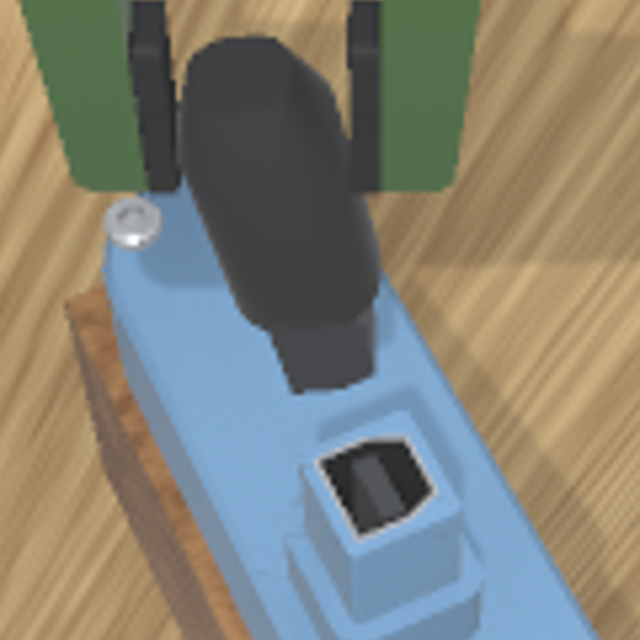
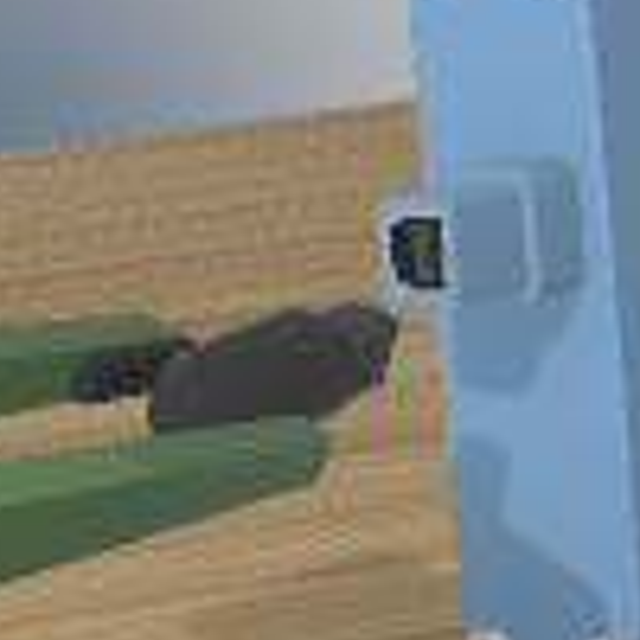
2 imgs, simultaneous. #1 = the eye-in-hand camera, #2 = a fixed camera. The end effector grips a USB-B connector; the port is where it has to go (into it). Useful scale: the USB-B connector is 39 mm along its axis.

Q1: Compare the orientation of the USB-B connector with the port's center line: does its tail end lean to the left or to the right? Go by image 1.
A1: Left
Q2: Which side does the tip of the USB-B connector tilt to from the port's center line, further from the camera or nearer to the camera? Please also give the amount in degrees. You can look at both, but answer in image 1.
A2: Further, 1 degree
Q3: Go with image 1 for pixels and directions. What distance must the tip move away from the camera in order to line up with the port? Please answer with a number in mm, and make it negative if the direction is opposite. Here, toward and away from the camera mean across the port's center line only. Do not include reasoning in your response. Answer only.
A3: -7
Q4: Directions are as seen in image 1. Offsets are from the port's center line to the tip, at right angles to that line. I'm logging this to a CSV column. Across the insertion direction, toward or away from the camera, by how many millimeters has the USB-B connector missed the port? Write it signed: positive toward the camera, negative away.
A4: -7
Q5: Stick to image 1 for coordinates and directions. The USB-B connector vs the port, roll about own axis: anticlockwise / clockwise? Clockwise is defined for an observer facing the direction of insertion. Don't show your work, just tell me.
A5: Clockwise
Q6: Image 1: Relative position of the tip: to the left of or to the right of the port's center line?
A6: Left
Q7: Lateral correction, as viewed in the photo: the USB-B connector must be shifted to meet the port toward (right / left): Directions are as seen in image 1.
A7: Right
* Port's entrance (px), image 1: (378, 482)
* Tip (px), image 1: (335, 351)
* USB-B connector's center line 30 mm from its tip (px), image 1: (263, 149)
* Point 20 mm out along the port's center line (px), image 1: (373, 359)
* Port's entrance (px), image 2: (417, 253)
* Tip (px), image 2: (366, 337)
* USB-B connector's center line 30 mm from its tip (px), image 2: (225, 397)
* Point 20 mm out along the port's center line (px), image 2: (306, 282)
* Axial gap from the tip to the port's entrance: 11 mm
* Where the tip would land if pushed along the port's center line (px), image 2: (424, 321)
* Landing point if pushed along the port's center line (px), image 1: (339, 415)
